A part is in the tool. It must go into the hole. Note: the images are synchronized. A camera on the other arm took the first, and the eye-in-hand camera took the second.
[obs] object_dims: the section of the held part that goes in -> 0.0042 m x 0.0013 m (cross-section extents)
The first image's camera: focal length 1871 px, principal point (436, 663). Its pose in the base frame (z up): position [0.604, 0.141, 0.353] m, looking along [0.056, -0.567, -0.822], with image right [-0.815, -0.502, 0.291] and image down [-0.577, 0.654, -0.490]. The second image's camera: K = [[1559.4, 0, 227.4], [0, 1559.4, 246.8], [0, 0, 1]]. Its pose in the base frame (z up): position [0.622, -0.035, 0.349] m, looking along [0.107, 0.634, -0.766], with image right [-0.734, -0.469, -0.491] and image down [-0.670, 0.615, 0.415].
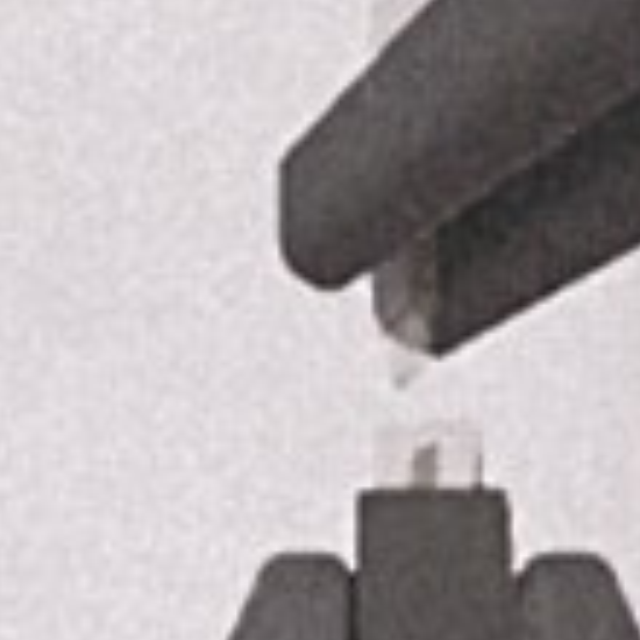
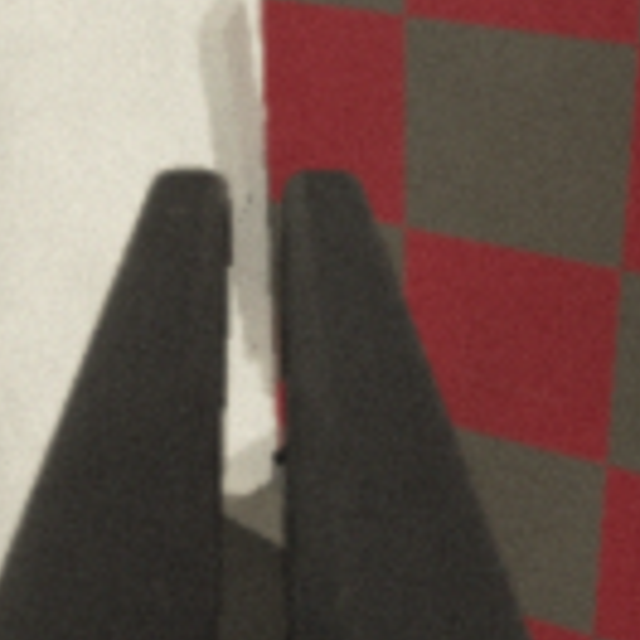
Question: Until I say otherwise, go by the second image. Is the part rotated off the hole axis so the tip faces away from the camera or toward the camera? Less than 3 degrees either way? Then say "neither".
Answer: away
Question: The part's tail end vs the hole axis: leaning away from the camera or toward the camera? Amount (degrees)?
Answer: toward, 7 degrees
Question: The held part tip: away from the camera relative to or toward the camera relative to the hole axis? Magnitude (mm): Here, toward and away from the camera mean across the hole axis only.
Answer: toward, 0.1 mm
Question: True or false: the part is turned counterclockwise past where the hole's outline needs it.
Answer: True
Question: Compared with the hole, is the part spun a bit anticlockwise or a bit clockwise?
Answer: anticlockwise
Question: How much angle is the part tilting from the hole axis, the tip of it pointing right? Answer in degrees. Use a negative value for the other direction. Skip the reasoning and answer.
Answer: 5
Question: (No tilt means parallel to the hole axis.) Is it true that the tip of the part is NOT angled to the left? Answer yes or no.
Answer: yes
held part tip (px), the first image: (407, 377)
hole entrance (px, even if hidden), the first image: (424, 463)
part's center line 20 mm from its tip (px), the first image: (400, 146)
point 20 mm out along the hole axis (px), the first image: (411, 248)
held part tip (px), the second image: (274, 382)
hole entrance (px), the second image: (290, 450)
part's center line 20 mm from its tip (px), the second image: (244, 180)
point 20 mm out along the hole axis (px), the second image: (287, 242)
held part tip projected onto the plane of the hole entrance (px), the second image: (275, 450)
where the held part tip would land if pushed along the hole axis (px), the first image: (412, 455)
